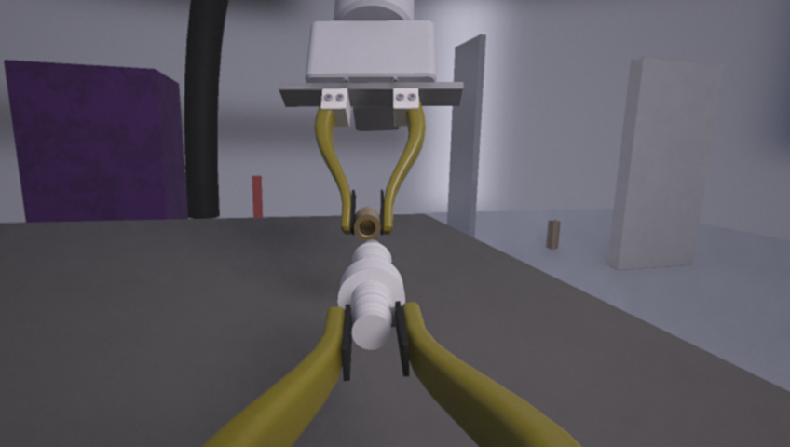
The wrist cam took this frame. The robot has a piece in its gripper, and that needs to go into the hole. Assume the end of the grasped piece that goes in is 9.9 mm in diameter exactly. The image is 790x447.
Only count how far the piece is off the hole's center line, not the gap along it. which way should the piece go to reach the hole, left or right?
left
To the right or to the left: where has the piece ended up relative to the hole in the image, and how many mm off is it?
To the right, 1.9 mm
